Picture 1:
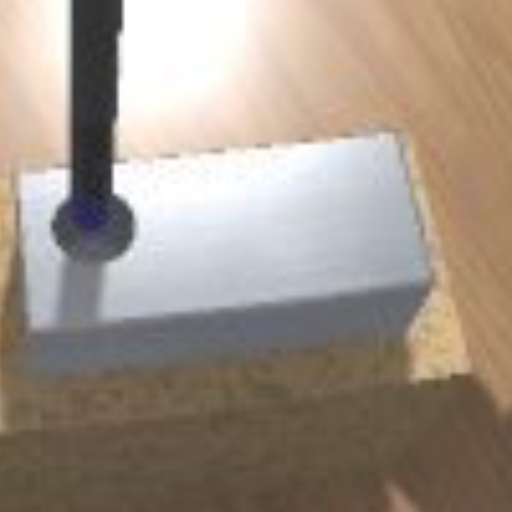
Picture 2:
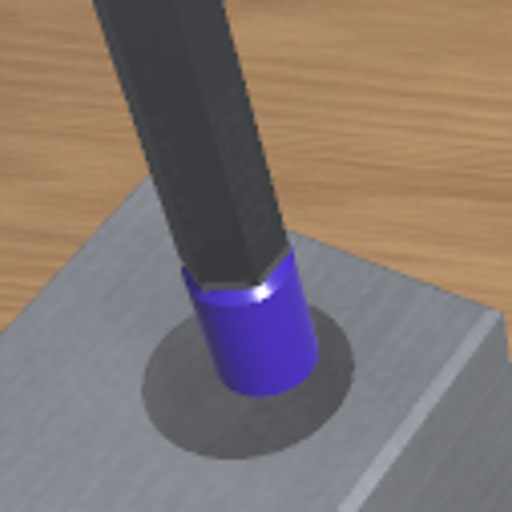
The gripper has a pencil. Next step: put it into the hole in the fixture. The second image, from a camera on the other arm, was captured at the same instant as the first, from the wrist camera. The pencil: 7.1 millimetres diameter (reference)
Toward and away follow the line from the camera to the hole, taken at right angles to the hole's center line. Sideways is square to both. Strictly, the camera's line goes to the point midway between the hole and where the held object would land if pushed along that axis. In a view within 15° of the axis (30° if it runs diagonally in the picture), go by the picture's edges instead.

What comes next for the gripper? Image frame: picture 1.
It's lined up and straight, so slide it straight in.

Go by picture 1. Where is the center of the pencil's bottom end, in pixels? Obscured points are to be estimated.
(89, 214)

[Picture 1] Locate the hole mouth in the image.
(94, 226)

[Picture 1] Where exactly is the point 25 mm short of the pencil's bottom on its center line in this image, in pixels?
(92, 144)

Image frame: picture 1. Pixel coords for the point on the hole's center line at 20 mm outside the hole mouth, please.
(96, 171)

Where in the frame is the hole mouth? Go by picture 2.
(248, 374)

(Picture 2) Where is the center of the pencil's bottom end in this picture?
(269, 364)

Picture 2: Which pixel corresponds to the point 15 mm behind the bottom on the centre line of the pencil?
(223, 215)

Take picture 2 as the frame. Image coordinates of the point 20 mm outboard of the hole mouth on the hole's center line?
(183, 172)

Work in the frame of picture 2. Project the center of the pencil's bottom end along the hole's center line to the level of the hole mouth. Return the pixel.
(272, 376)

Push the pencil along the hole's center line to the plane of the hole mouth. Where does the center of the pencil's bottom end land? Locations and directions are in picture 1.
(89, 218)
